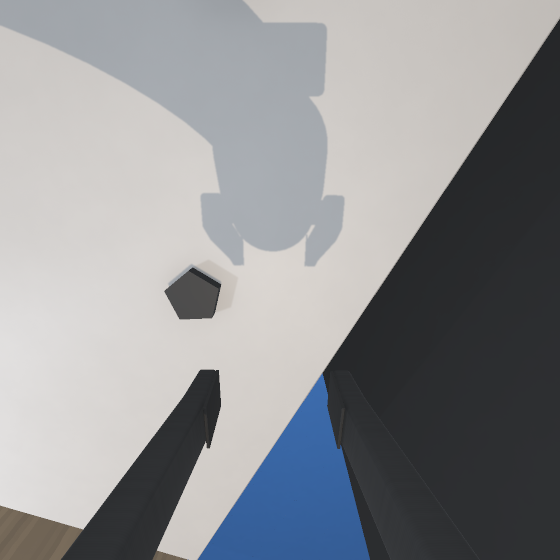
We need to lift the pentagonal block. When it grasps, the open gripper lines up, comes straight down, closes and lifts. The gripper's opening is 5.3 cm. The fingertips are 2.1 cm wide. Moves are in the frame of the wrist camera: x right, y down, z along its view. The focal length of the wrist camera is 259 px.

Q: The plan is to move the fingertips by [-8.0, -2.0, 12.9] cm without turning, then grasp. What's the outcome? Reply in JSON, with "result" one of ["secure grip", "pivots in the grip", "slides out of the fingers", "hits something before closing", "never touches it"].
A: {"result": "secure grip"}

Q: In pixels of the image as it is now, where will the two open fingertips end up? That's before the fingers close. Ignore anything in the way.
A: [169, 312] and [223, 313]

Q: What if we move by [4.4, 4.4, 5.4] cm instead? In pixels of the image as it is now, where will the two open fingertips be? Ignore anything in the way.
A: [301, 419] and [377, 419]

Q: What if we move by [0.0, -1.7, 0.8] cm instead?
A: [223, 348] and [325, 349]

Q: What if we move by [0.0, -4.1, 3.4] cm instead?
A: [232, 299] and [318, 300]

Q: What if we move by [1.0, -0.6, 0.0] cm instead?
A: [241, 374] and [349, 375]

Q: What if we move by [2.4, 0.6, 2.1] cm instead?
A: [271, 383] and [364, 384]

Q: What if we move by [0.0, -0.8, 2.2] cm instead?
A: [229, 357] and [321, 357]

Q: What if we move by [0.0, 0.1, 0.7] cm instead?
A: [223, 384] and [326, 385]

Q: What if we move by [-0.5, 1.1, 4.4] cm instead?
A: [227, 376] and [308, 376]
